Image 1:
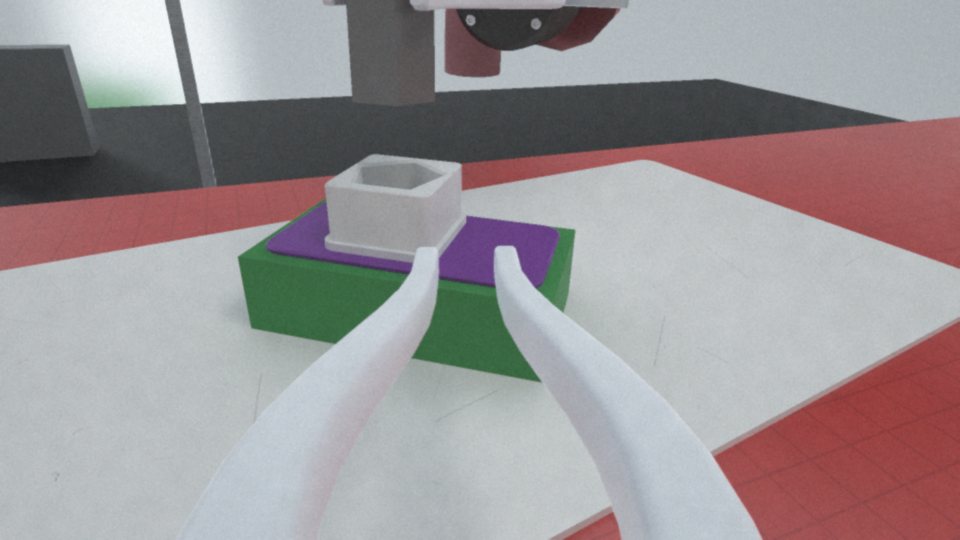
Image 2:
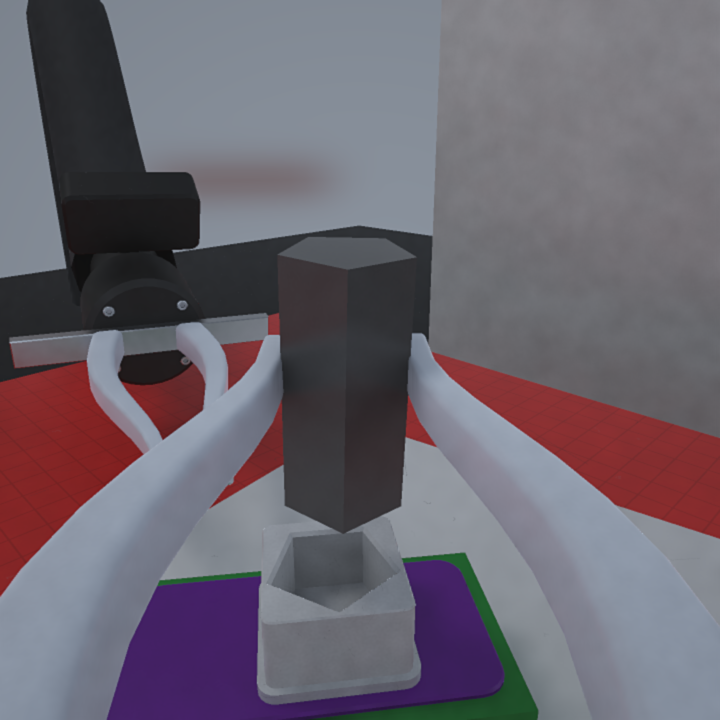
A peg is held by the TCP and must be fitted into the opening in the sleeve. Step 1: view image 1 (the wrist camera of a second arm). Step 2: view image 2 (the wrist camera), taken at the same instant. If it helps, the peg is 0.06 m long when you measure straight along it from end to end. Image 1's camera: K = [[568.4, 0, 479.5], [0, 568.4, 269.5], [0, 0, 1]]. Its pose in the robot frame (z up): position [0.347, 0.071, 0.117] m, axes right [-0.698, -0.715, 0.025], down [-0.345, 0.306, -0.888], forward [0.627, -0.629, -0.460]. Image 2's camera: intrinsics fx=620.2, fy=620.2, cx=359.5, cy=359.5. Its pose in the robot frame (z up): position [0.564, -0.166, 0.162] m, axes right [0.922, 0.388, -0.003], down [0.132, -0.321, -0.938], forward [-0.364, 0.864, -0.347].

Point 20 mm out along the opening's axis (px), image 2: [331, 497]
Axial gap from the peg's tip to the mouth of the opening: 24.0 mm
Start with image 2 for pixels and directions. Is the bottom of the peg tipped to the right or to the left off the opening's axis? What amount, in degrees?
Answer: Left, 1°
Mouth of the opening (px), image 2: [332, 562]
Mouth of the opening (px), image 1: [396, 173]
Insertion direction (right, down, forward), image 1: [-0.02, 0.89, 0.46]
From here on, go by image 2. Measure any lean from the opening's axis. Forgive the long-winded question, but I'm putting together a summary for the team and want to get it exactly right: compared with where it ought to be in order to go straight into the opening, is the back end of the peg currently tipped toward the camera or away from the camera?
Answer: Toward
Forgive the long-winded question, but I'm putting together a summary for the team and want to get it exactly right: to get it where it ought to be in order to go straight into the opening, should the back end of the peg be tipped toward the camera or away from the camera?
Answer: Away
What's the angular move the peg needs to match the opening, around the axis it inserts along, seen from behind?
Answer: 6 degrees counterclockwise
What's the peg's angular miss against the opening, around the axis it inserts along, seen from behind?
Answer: 6 degrees clockwise
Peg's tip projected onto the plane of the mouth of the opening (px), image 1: [395, 168]
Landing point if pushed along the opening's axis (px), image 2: [344, 575]
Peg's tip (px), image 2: [343, 494]
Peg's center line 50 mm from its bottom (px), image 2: [346, 298]
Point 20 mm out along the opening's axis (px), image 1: [394, 115]
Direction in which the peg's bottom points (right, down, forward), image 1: [-0.02, 0.92, 0.40]
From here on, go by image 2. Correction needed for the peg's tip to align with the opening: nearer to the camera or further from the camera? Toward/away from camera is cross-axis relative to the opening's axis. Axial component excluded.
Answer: Further
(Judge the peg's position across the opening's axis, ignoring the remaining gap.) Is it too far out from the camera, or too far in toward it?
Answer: Too far in toward the camera, 4.9 mm.
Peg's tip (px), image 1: [392, 100]
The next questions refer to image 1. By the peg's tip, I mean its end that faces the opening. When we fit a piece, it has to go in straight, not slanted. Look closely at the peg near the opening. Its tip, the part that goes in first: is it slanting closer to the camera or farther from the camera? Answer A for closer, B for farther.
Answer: A
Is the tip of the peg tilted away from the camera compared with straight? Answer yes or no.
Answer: no
